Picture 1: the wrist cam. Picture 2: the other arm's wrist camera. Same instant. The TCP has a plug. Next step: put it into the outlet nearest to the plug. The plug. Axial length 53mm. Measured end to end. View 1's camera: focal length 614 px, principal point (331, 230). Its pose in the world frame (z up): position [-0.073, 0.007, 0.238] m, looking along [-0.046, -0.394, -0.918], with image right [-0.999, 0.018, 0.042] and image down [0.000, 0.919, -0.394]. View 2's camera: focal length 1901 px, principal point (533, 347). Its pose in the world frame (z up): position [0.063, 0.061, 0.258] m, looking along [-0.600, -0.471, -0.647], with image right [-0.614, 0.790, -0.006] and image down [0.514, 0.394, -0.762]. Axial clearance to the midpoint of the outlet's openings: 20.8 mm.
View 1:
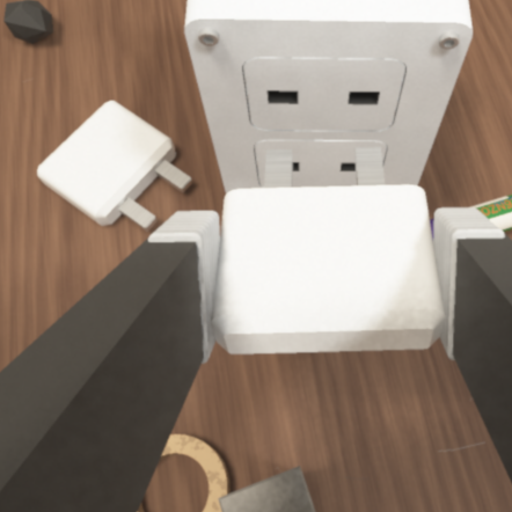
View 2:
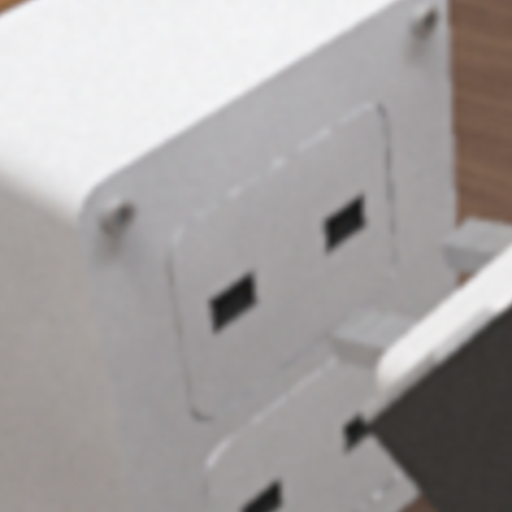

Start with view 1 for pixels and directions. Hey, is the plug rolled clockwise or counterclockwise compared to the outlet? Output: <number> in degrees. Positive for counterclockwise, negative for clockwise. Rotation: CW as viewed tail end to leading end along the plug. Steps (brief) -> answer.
Across its leading end, its midline runs from (267, 154) to (380, 151)
Matched to the outlet, that would run from (266, 152) to (380, 153)
So it's rolled about 2° counterclockwise
Answer: 2
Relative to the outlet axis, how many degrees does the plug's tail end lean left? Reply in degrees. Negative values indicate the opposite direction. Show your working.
Leading end at (323, 152)
50 mm back along its center line: (328, 328)
If it were straight, that would be at (326, 352)
The difference has a component of 2.2 px right
At about 4.8 px/mm, that's 2.2 / 4.8 = 0.5 mm
Its tail end leans asin(0.5 / 50) = 1° that way, so its leading end points left
Answer: -1
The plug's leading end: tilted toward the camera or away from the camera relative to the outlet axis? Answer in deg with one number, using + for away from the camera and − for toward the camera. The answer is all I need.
16
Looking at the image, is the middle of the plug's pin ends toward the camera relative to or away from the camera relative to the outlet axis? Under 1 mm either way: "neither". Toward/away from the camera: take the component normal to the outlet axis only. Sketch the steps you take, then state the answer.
View 1: leading end at (323, 152), outlet at (323, 97)
View 2: leading end at (402, 286), outlet at (290, 261)
Let g be the gap along the axis, d the offset away from view 1's camera, and s the offset to the right in view 1
s ≈ -0.2 mm
In view 1 it looks 13.5 mm out along the axis: 0.82 g + 0.58 d = 13.5
In view 2 it looks -3.7 mm across the axis (down is positive): 0.63 d - 0.77 s = -3.7
Solving: g = 20.8 mm, d = -6.1 mm
Answer: toward
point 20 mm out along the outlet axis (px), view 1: (324, 162)
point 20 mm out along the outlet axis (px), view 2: (401, 318)
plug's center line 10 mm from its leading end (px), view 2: (458, 299)
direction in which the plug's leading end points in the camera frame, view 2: [-0.76, -0.18, 0.63]
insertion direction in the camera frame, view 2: [-0.79, -0.39, 0.47]
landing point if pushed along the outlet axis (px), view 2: (284, 228)
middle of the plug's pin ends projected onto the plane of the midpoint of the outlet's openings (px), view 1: (322, 84)
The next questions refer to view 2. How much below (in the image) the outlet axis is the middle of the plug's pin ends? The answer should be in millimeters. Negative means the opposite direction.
-3.7
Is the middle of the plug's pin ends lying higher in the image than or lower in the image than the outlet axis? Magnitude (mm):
higher, 3.7 mm
